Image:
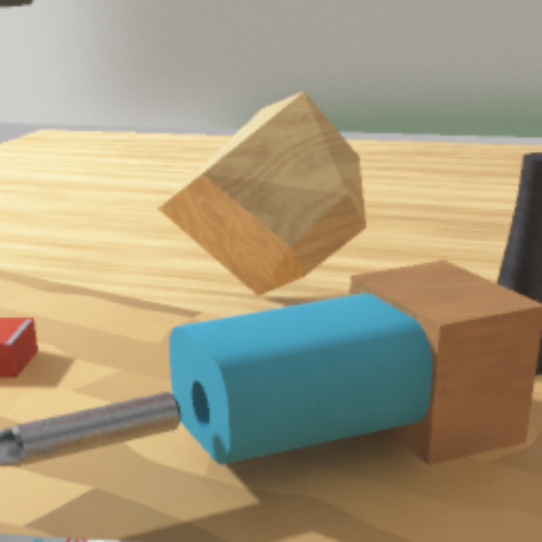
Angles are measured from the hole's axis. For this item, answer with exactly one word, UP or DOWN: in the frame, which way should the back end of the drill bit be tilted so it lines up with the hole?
UP
